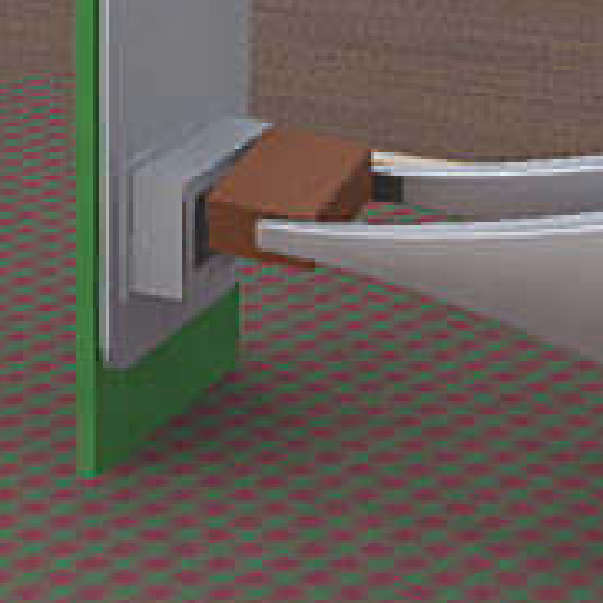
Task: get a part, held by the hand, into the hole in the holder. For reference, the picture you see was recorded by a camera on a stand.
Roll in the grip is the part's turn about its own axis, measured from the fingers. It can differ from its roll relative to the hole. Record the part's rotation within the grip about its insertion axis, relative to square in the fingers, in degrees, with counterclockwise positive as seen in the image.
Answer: +13°

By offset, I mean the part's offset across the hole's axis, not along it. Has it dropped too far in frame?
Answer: No

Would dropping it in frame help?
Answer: Yes

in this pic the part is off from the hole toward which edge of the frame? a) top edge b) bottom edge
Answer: a

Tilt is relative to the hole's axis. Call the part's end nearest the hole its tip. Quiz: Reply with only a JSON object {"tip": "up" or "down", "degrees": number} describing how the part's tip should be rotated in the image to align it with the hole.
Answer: {"tip": "down", "degrees": 2}

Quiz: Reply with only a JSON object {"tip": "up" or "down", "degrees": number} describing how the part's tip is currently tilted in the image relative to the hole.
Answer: {"tip": "up", "degrees": 2}

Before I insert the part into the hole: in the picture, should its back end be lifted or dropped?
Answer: Lifted

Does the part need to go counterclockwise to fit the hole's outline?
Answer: No

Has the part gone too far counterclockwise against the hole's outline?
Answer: Yes
